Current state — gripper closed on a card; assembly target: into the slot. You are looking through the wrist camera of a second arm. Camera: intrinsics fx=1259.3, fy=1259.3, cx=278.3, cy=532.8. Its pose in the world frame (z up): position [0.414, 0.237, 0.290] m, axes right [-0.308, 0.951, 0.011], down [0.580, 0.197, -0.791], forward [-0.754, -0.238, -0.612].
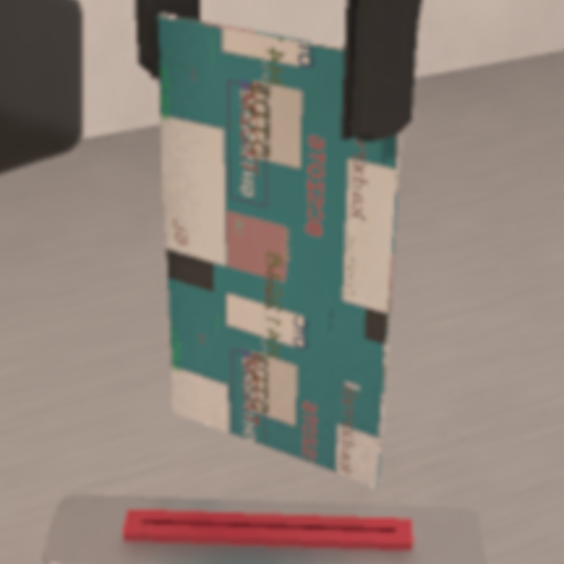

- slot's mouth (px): (268, 525)
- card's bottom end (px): (271, 448)
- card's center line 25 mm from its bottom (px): (272, 344)
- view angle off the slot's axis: 53°
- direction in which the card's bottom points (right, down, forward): [-0.01, 0.82, 0.57]
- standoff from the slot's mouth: 11.3 mm
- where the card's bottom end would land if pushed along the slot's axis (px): (271, 490)
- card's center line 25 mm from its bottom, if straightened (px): (272, 346)
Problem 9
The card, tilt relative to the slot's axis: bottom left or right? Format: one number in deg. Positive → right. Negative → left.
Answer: 0
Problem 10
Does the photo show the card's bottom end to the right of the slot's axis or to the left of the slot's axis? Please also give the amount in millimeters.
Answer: 0.6 mm right
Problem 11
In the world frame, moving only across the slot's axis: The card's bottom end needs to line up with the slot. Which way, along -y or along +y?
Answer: +y
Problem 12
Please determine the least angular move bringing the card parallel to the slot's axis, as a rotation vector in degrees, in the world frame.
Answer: [-1, 3, 0]
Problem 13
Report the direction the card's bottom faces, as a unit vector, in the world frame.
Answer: [0.05, 0.02, -1.00]
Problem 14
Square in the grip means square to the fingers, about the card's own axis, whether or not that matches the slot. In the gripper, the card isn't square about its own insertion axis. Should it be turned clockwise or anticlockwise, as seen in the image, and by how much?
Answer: clockwise, 11°
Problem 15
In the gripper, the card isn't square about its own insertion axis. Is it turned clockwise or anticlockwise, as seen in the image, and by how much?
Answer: anticlockwise, 11°
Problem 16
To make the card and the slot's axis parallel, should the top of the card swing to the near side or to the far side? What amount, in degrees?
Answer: 3° to the near side
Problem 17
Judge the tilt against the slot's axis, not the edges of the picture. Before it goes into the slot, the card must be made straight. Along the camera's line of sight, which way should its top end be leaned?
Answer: Toward the camera
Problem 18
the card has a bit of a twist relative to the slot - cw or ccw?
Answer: cw
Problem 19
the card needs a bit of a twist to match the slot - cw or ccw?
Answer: ccw
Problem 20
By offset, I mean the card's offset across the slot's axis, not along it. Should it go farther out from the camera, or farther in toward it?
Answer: Farther in toward the camera, 13.1 mm.
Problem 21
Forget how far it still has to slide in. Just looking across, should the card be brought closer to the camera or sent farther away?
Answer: closer
